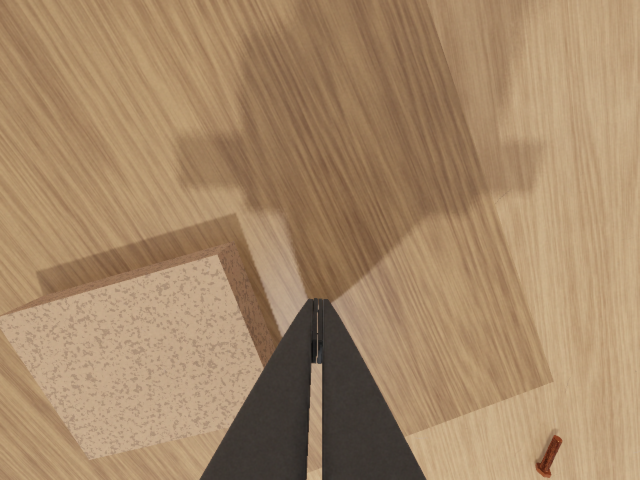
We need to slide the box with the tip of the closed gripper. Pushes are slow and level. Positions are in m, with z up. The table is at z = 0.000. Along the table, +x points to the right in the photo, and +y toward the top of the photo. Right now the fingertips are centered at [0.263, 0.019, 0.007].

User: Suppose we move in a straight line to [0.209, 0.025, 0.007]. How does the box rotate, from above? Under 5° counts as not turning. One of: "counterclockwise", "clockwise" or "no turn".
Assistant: counterclockwise
